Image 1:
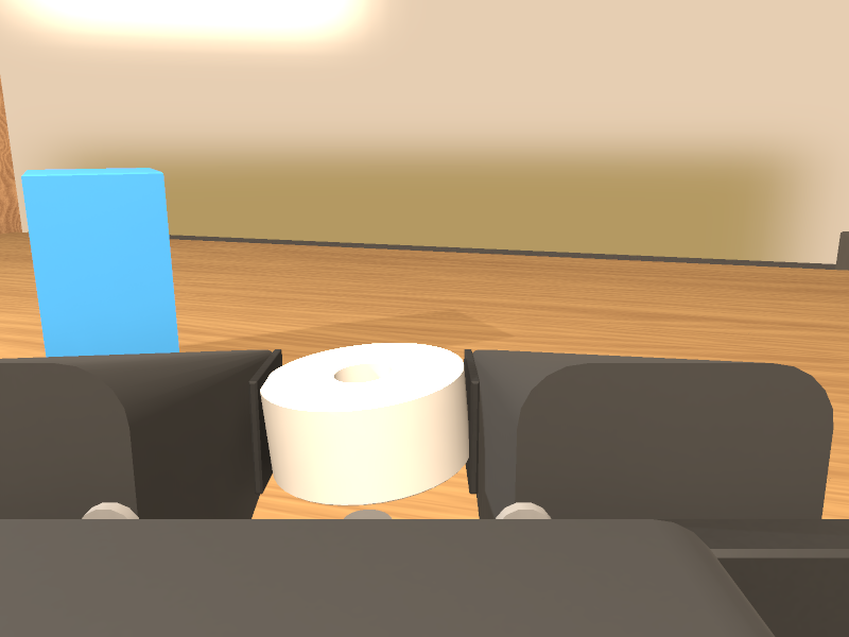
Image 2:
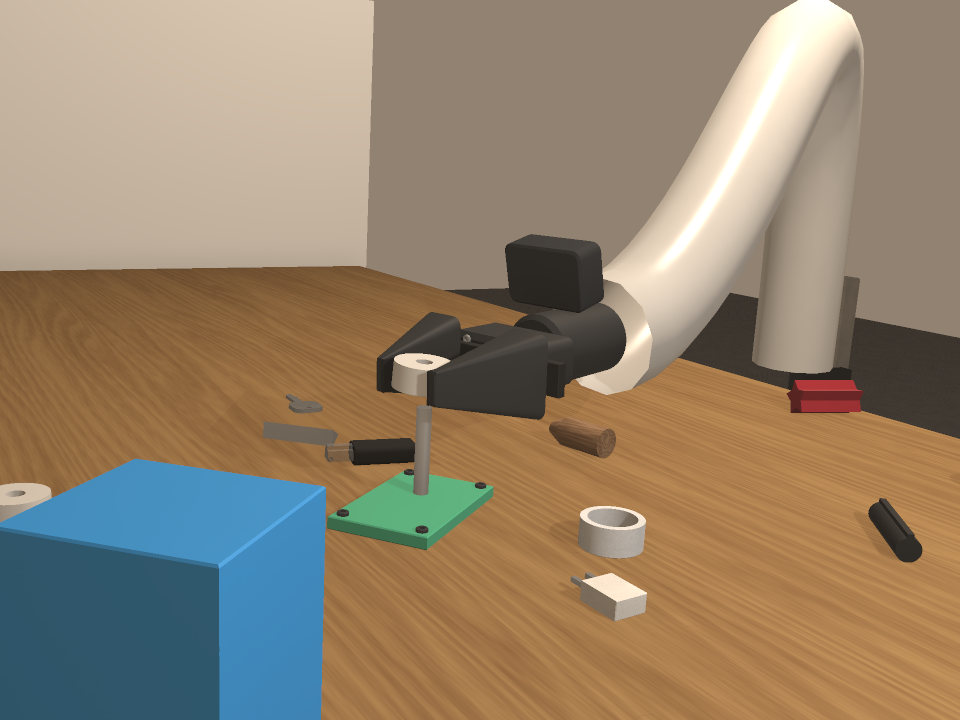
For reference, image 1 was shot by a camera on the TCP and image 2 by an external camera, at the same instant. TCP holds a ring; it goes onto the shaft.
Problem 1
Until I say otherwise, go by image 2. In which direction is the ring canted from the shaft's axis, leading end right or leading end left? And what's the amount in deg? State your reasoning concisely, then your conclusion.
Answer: Leading end at (421,387)
10 mm back along its center line: (423,369)
If it were straight, that would be at (422,368)
The difference has a component of 1.3 px right
At about 1.95 px/mm, that's 1.3 / 1.95 = 0.7 mm
Its tail end leans asin(0.7 / 10) = 4° that way, so its leading end points left
Answer: 4 degrees left
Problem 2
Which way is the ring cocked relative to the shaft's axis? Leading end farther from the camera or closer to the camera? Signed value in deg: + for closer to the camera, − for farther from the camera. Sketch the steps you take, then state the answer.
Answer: If it were straight, the ring would be seen about 76° from end-on
It's seen about 73° from end-on
Its tail end leans 76 - 73 = 3° closer to the camera, so its leading end points farther from the camera
Answer: -3
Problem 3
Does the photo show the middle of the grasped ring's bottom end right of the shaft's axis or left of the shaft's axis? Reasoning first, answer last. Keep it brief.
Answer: Leading end at (421,387), shaft at (424,407)
Gap along the axis ≈ 10.5 mm
Pushed straight on, it lands at (420,407)
Its miss has a component of 3.9 px left
Scale that way ≈ 1.93 px/mm
Offset = 3.9 / 1.93 = 2.0 mm
Answer: left
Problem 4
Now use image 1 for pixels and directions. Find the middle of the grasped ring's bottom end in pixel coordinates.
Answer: (372,456)
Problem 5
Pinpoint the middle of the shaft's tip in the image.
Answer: (367,522)
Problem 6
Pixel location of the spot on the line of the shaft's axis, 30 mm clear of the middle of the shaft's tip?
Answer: (363,341)
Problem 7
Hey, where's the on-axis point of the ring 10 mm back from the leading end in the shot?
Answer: (365,397)
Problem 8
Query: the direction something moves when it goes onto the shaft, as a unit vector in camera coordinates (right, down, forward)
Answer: [0.00, 0.97, 0.25]
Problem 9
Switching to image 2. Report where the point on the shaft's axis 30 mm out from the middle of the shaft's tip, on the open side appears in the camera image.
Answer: (426,350)
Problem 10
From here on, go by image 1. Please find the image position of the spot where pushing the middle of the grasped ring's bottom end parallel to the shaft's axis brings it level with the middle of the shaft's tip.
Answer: (373,515)
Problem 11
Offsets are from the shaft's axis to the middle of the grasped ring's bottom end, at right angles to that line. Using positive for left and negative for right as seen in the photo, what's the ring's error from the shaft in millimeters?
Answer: -1.1 mm
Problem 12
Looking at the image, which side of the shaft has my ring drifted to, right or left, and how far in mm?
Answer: Right, 1.1 mm
